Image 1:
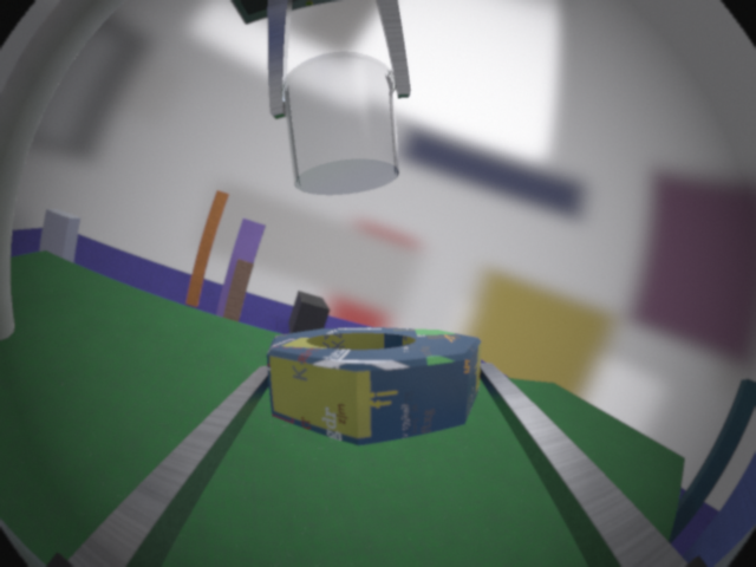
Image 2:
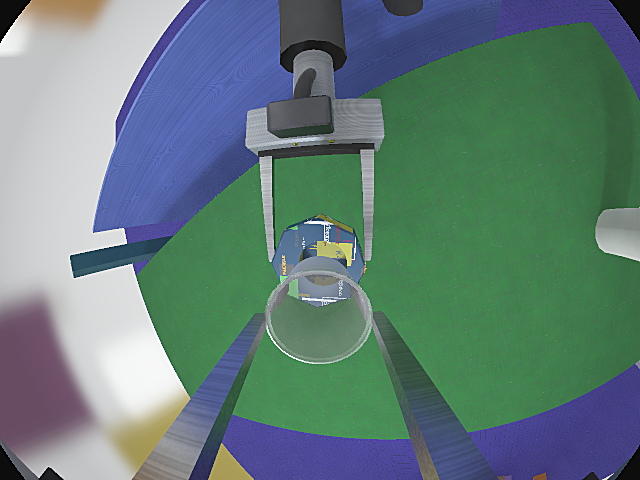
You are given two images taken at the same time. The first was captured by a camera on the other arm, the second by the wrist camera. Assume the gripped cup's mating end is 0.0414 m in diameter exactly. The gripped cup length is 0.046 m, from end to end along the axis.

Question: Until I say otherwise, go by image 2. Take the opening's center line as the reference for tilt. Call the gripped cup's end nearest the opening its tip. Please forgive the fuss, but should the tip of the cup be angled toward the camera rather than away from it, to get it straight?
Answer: Yes
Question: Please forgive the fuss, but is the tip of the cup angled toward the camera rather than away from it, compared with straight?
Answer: No
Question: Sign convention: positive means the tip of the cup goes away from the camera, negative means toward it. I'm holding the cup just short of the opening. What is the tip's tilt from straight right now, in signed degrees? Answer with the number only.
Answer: 7
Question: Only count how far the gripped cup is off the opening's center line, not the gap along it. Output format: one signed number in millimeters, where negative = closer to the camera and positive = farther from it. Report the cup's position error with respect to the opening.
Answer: -10
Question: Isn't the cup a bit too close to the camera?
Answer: Yes
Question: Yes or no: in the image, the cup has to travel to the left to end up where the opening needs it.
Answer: Yes
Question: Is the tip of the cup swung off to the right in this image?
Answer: No.
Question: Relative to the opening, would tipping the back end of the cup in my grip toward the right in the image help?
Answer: No
